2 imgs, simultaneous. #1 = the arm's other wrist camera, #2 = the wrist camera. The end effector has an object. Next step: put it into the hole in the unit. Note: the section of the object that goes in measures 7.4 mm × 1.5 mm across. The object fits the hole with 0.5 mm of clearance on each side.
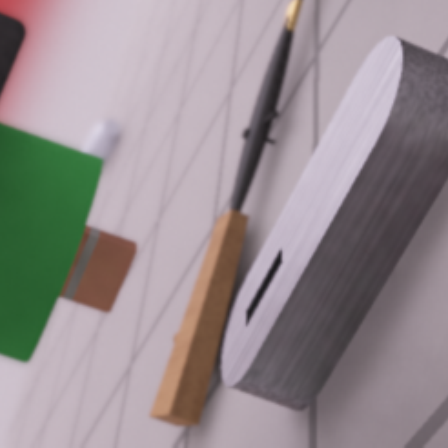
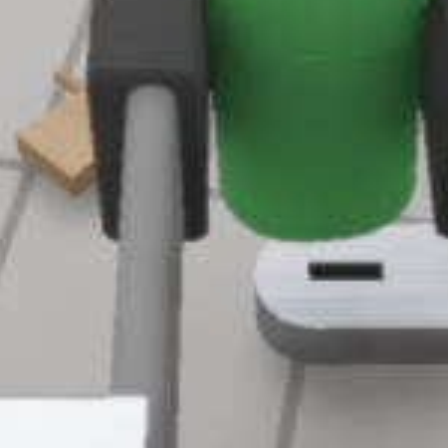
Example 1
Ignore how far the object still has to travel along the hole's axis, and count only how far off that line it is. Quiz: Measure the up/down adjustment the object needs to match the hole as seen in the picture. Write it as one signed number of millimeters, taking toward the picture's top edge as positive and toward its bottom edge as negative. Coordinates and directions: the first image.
+3.8 mm
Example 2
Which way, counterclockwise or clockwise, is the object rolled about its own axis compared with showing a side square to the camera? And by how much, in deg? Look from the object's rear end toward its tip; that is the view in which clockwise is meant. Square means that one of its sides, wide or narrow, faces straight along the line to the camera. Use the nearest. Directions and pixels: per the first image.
31° clockwise
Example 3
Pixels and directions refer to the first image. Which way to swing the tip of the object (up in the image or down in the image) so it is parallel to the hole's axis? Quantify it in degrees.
1° down
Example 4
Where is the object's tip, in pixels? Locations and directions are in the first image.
[124, 278]
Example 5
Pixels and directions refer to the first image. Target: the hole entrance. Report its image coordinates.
[263, 286]
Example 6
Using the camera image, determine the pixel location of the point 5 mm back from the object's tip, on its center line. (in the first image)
[75, 261]
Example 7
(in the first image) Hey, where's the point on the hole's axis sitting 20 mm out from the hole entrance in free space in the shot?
[73, 215]
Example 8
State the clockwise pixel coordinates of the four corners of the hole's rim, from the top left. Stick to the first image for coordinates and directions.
[281, 246], [282, 261], [246, 327], [245, 311]
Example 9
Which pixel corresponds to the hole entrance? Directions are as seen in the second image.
[346, 271]
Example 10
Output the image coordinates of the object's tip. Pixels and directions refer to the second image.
[317, 209]
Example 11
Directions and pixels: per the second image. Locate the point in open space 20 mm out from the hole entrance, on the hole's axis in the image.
[352, 155]
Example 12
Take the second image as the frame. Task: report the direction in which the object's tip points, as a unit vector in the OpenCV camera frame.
[0.05, 0.73, 0.68]
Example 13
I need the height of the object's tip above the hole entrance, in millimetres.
13.2
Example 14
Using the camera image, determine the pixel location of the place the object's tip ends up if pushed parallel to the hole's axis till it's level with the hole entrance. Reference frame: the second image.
[315, 283]
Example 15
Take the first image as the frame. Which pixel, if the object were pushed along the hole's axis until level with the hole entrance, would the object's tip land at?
[249, 324]
